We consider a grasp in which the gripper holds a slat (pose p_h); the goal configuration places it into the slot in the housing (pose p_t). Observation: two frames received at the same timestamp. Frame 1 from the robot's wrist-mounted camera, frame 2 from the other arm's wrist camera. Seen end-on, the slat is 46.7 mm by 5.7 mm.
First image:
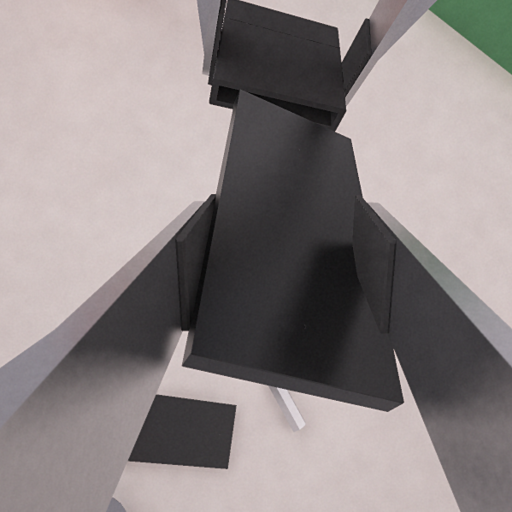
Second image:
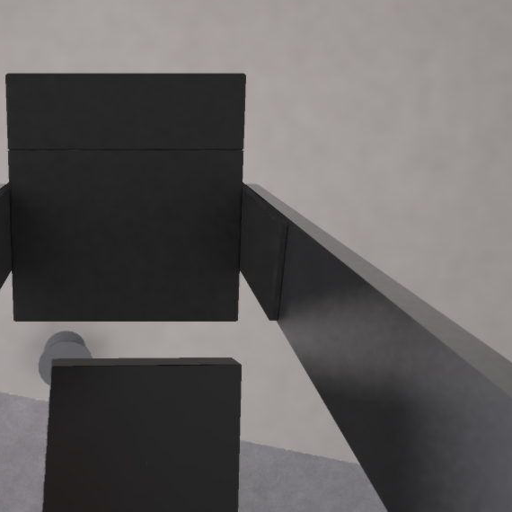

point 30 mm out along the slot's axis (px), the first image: (275, 164)

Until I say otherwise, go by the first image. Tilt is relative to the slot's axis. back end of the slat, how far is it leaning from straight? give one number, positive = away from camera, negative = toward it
-12°
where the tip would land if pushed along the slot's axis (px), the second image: (148, 318)
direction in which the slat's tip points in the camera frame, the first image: [0.02, -0.68, 0.73]

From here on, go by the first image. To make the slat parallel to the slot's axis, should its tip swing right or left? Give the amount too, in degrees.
0 degrees

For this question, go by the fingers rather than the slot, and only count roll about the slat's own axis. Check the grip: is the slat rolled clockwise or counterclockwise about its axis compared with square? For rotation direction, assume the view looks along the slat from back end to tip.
clockwise

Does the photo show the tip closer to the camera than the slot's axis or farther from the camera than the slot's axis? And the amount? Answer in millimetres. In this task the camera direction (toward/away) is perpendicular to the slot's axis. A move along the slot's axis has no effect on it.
3.1 mm closer

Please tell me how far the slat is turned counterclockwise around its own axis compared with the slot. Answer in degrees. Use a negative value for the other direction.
-10

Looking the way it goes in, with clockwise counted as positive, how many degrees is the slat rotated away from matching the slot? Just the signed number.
+10
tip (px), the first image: (294, 120)

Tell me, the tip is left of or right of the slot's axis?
right

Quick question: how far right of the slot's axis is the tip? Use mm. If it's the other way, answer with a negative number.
6.5
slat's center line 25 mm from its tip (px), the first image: (295, 160)
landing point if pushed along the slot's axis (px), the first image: (294, 101)
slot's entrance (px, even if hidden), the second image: (125, 310)
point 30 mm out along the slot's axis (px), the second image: (125, 419)
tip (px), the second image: (148, 361)
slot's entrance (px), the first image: (278, 106)
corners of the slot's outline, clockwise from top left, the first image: (219, 85), (338, 113), (331, 126), (216, 100)

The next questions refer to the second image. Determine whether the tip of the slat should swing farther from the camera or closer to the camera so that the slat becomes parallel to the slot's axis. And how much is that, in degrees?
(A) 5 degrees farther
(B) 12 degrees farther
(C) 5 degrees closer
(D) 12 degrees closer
D

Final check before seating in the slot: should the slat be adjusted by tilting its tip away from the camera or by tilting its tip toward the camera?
It should be adjusted by tilting its tip 12° toward the camera.
